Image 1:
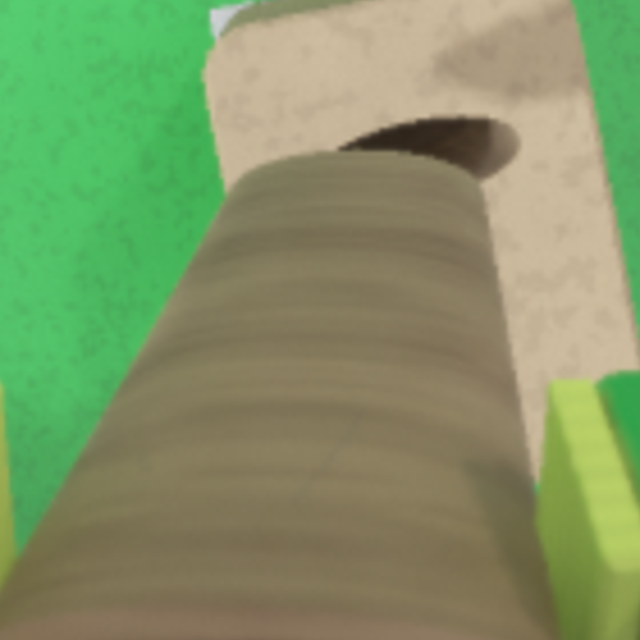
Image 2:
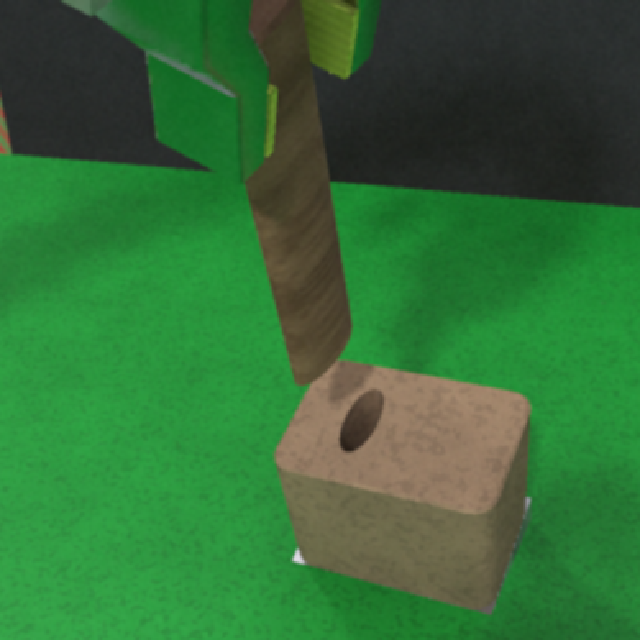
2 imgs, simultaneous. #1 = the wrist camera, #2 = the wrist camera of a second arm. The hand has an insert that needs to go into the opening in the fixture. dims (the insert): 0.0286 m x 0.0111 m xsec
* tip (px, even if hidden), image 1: [357, 194]
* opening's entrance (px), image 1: [417, 161]
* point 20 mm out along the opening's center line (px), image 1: [432, 184]
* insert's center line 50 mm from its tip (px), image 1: [332, 329]
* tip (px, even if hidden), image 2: [323, 353]
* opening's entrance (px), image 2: [361, 419]
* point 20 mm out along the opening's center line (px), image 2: [355, 378]
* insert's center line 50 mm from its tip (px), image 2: [299, 231]
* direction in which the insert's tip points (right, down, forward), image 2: [0.17, 0.51, 0.84]
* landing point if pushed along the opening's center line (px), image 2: [339, 438]
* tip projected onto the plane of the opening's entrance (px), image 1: [341, 146]

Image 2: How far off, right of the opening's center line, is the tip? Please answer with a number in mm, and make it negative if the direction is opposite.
-8.4

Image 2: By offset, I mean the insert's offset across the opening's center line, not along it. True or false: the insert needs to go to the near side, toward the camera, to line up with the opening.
False

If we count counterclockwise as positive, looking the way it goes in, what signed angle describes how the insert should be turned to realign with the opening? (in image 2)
11°

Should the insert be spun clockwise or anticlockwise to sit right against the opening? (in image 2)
anticlockwise

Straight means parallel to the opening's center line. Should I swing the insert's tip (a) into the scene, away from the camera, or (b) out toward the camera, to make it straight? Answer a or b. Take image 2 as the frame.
b

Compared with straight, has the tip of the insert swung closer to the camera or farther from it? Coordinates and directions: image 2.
farther
